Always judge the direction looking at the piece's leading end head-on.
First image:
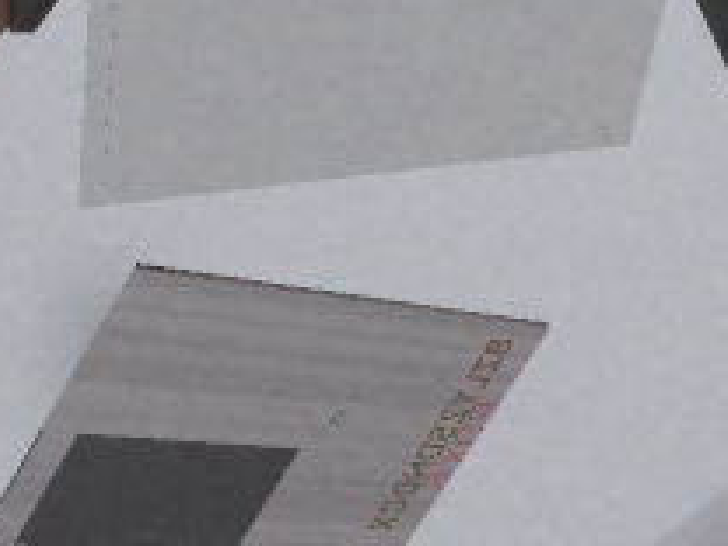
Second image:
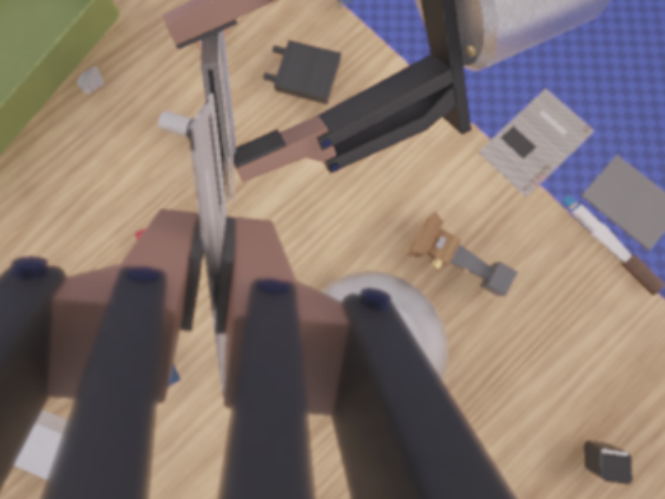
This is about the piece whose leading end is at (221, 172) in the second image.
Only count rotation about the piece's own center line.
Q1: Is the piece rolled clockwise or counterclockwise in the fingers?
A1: Clockwise
